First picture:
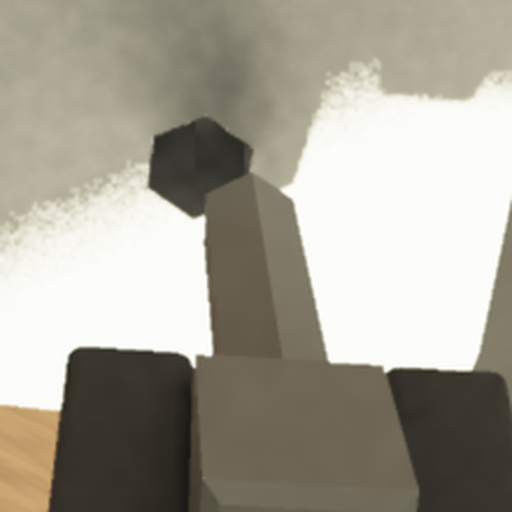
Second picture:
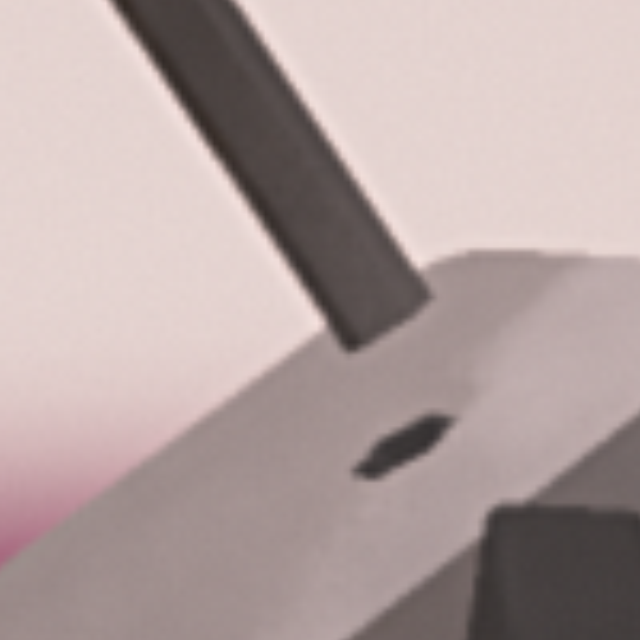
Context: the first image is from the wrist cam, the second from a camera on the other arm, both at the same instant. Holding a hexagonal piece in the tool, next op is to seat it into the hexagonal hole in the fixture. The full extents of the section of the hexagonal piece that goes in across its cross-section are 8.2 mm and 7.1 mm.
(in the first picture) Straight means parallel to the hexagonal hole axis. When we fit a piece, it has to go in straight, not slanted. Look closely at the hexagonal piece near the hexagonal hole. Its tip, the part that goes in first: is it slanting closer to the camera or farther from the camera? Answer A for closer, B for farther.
B
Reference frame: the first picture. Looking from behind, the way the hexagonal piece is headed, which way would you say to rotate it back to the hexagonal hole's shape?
Clockwise.
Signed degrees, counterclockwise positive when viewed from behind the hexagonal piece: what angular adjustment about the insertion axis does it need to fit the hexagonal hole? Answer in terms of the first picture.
-3
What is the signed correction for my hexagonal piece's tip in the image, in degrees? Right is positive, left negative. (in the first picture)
2°
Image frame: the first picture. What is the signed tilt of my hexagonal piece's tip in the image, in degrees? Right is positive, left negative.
-2°
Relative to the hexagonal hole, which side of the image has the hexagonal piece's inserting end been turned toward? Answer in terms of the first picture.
Left
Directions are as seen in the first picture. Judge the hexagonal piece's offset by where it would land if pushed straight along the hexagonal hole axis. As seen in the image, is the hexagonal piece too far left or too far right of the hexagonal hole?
Too far right
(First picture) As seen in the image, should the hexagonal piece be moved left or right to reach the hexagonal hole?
Left
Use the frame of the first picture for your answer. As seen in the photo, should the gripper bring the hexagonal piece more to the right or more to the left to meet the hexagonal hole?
It should bring it more to the left.
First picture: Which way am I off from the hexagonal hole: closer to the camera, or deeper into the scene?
Deeper into the scene.
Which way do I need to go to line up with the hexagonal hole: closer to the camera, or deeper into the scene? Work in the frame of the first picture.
Closer to the camera.
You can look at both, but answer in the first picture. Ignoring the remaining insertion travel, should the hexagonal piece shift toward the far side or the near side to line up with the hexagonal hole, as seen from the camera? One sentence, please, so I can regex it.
It should shift toward the near side.
